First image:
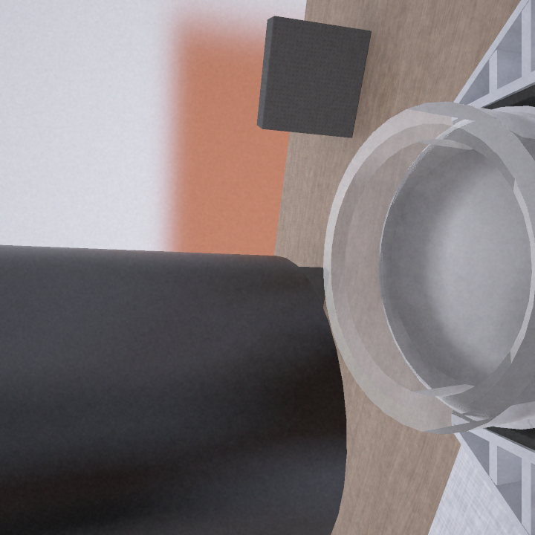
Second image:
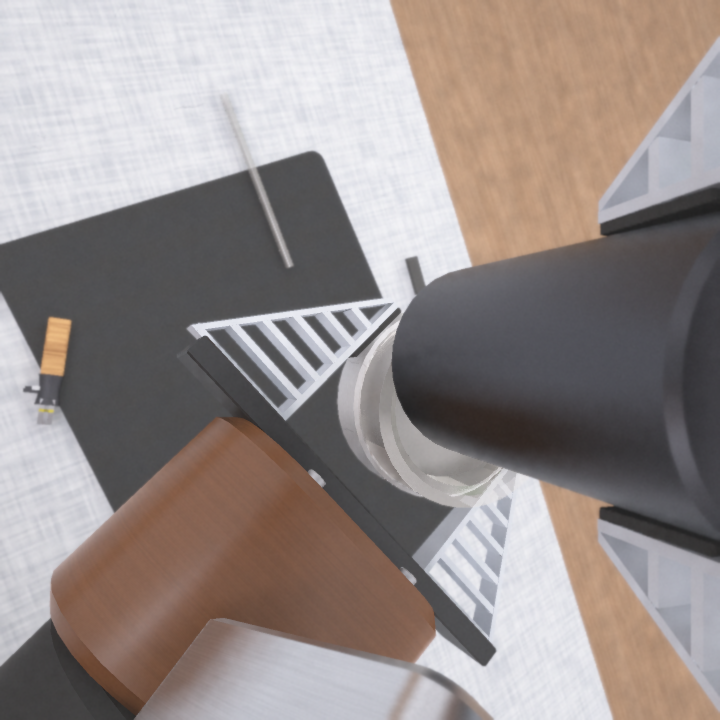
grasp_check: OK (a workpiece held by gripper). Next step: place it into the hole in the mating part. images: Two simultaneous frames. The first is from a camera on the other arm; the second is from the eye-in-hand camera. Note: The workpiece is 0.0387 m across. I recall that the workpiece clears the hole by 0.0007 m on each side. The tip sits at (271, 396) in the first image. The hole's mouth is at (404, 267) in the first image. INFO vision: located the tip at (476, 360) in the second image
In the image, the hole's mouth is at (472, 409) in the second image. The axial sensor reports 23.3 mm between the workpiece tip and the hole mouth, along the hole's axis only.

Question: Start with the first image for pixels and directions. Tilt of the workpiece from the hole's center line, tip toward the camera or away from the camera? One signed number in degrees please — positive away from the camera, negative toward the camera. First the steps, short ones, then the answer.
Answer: If it were straight, the workpiece would be seen about 67° from end-on
It's seen about 68° from end-on
Its tail end leans 68 - 67 = 1° away from the camera, so its tip points toward the camera
Answer: -1
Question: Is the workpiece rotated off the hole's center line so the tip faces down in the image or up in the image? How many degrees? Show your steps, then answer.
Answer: Tip at (271, 396)
30 mm back along its center line: (25, 417)
If it were straight, that would be at (24, 428)
The difference has a component of 9.4 px up in the image
At about 9.27 px/mm, that's 9.4 / 9.27 = 1.0 mm
Its tail end leans asin(1.0 / 30) = 2° that way, so its tip points down in the image
Answer: Down, 2°
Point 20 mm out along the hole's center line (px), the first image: (292, 268)
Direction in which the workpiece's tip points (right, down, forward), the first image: [0.93, 0.03, 0.37]
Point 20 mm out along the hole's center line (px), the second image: (516, 418)
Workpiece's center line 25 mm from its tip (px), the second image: (554, 365)
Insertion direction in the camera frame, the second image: [-0.31, -0.03, 0.95]
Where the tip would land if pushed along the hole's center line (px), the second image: (429, 358)
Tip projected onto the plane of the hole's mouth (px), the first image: (405, 378)
